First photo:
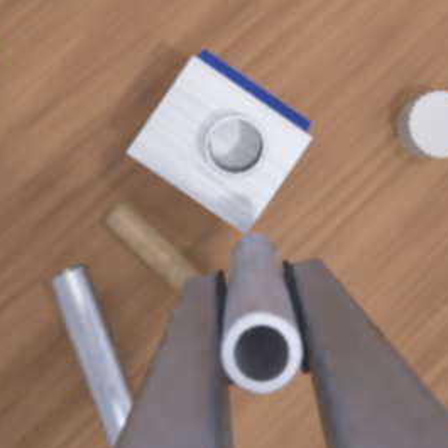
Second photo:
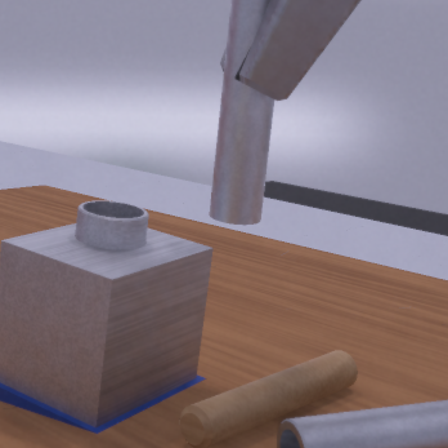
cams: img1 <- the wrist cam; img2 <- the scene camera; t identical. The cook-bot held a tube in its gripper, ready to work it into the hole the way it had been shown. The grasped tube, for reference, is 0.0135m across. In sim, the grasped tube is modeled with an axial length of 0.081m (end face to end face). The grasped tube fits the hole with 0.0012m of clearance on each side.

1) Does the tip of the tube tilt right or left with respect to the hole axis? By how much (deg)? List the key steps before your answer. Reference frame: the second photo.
Tip at (234, 217)
50 mm back along its center line: (255, 26)
If it were straight, that would be at (260, 26)
The difference has a component of 5.0 px left
At about 3.99 px/mm, that's 5.0 / 3.99 = 1.3 mm
Its tail end leans asin(1.3 / 50) = 1° that way, so its tip points right
Final answer: 1° right
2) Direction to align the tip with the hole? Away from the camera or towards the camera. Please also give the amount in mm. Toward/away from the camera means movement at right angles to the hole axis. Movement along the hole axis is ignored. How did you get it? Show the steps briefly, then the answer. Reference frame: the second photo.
Tip at (234, 217), hole at (113, 209)
Gap along the axis ≈ 0.4 mm
Pushed straight in, it lands at (234, 218)
Its miss has a component of 6.1 px away from the camera
Scale that way ≈ 0.95 px/mm
Offset = 6.1 / 0.95 = 6.4 mm
Final answer: 6.4 mm towards
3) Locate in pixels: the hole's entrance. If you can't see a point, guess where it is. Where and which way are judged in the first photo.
(235, 145)
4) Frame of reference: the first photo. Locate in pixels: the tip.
(254, 256)
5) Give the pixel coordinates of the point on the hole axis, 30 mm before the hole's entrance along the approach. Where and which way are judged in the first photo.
(236, 153)
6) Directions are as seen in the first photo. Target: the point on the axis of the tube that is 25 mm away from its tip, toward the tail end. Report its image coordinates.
(255, 276)
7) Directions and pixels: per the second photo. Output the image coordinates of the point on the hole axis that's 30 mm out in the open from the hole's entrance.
(126, 94)
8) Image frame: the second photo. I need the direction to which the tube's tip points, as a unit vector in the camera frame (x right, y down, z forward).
[-0.08, 0.97, 0.21]
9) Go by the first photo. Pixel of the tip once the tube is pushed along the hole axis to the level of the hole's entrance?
(254, 256)
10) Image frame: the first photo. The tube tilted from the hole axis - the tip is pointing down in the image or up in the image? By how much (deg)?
1° down
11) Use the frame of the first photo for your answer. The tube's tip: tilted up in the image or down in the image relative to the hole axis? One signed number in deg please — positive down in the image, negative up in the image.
1
